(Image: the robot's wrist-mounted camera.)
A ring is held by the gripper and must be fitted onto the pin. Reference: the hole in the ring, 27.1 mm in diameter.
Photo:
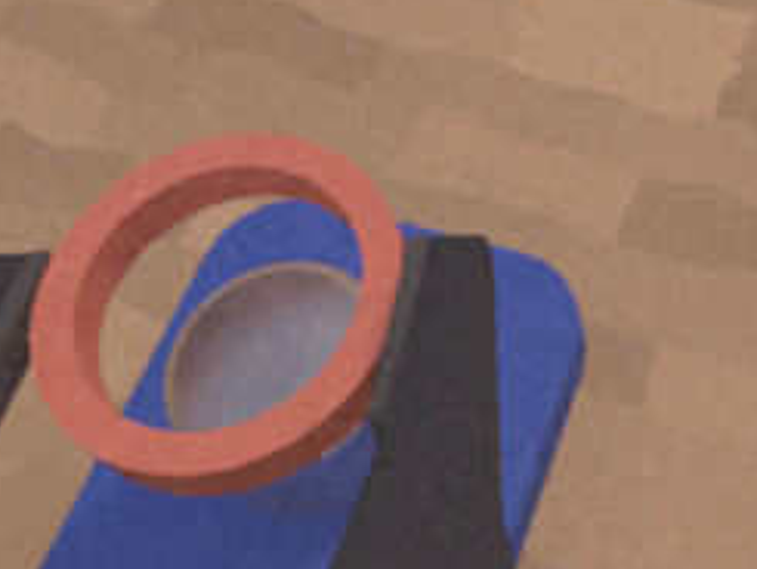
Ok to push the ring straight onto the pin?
Yes. It's lined up and straight, so slide it straight on.

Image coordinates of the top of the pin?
(273, 358)

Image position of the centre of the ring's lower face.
(240, 318)

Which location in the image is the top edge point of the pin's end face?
(290, 269)

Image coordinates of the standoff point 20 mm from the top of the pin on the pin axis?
(210, 276)

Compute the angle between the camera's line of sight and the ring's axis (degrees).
31 deg

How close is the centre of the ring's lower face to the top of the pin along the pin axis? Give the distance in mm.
9.9 mm

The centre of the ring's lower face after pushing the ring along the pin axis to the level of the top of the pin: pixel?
(269, 356)
